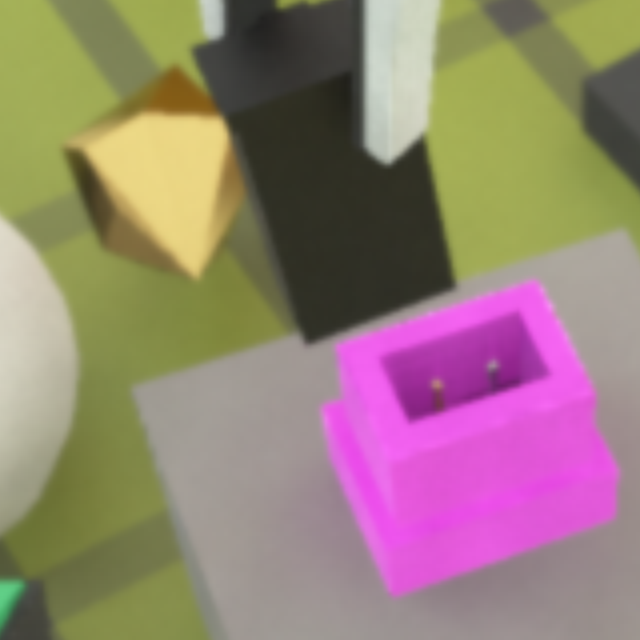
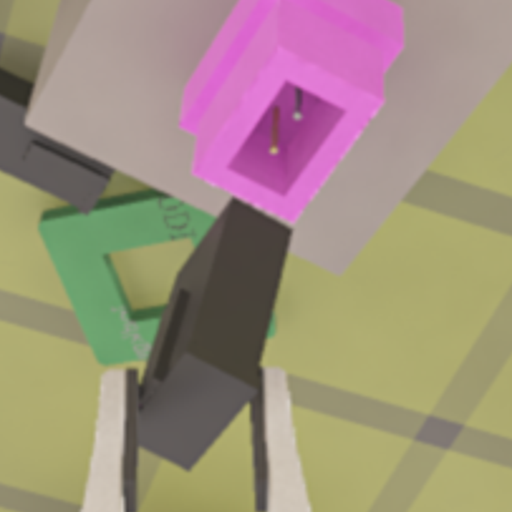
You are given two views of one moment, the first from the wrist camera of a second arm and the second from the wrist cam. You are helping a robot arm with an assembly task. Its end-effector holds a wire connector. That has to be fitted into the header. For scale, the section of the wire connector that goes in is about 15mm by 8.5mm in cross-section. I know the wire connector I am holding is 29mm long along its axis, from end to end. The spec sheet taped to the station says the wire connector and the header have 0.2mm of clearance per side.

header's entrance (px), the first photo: (464, 366)
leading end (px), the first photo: (366, 288)
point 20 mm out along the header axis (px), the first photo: (457, 236)
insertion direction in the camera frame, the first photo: [-0.03, 0.49, 0.87]
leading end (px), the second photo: (234, 250)
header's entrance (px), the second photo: (285, 140)
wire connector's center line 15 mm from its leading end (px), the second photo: (211, 329)
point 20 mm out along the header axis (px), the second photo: (279, 235)
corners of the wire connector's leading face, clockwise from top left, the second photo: (233, 193), (294, 227), (235, 303), (177, 272)
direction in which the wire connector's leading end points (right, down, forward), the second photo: [0.20, -0.70, 0.68]
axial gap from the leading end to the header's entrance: 14 mm
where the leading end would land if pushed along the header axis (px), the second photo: (240, 182)
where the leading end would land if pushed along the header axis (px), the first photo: (377, 380)
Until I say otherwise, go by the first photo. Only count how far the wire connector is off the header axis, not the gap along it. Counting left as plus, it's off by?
9 mm
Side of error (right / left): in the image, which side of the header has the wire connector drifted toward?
Left
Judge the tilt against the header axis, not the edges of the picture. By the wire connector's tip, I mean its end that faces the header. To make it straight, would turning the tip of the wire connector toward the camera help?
No
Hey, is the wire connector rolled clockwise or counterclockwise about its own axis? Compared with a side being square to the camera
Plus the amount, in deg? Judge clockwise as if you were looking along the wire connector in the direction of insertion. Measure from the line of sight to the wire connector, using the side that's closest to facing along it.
8.9 degrees counterclockwise
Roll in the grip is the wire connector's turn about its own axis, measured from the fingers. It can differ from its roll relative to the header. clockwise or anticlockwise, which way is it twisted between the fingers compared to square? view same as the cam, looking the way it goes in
clockwise
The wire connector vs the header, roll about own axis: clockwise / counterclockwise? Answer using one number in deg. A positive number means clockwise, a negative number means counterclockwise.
-0.3
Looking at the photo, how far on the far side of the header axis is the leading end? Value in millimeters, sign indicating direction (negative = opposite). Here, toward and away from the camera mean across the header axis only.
-1
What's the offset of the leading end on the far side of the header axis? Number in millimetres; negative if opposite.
-1
